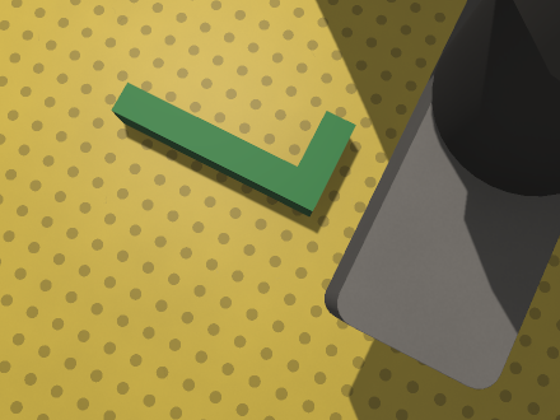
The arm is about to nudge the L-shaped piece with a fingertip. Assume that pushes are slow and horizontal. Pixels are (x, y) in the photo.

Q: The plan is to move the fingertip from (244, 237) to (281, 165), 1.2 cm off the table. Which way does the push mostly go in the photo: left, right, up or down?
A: up

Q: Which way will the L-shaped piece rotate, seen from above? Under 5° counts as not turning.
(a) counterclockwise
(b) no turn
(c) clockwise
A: a
